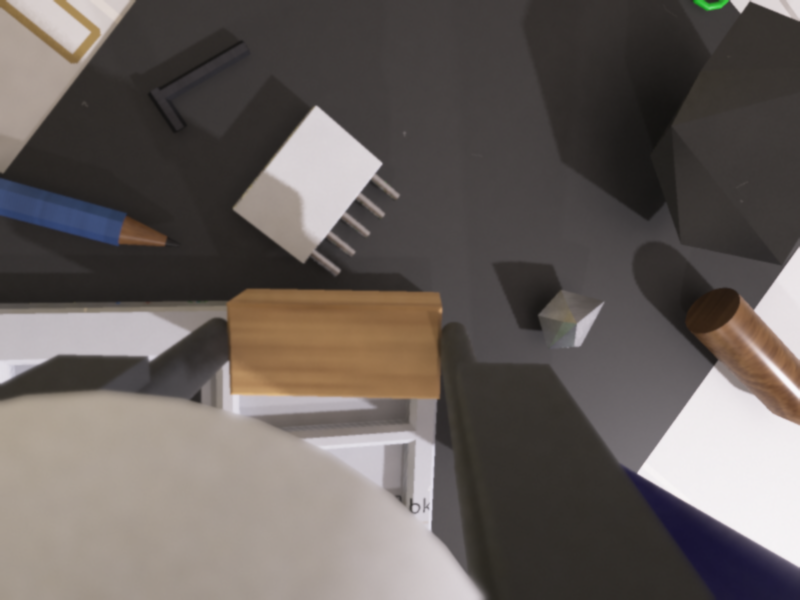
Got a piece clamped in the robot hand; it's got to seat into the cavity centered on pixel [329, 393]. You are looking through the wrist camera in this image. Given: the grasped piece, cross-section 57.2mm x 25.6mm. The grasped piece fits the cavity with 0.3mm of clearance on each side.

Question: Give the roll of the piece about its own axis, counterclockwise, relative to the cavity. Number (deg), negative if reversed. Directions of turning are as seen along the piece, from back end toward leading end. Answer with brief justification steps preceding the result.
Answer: Across its leading end, its midline runs from [252, 329] to [434, 333]
Matched to the cavity, that would run from [252, 327] to [434, 335]
So it's rolled about 1° counterclockwise
Answer: 1
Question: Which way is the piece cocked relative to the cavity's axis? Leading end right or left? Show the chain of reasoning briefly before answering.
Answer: Leading end at [343, 331]
20 mm back along its center line: [335, 348]
If it were straight, that would be at [357, 347]
The difference has a component of 21.1 px left
At about 3.61 px/mm, that's 21.1 / 3.61 = 5.8 mm
Its back end leans asin(5.8 / 20) = 17° that way, so its leading end points right
Answer: Right
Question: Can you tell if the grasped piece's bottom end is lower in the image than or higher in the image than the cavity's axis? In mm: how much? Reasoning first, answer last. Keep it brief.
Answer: Leading end at [343, 331], cavity at [329, 393]
Gap along the axis ≈ 15.8 mm
Pushed straight in, it lands at [334, 321]
Its miss has a component of 72.2 px up in the image
Scale that way ≈ 2.94 px/mm
Offset = 72.2 / 2.94 = 24.6 mm
Answer: 24.6 mm higher
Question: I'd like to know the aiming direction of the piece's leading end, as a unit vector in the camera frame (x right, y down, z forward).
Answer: [0.01, -0.19, 0.98]
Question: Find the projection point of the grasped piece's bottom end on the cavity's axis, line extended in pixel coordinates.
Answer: [337, 409]
